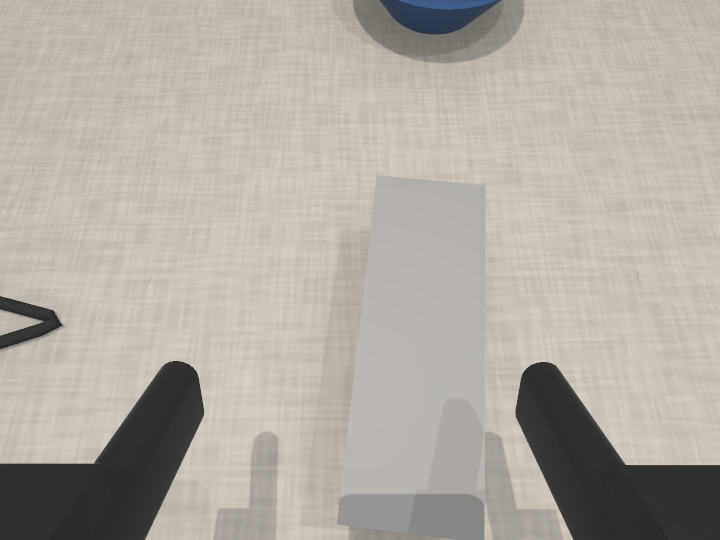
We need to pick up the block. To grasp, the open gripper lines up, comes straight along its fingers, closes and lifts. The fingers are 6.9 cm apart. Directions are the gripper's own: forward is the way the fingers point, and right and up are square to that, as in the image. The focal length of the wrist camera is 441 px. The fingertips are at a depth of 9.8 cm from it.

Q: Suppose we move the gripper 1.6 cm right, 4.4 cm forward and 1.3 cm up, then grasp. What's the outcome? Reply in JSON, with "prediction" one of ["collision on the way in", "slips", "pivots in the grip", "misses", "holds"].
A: {"prediction": "misses"}
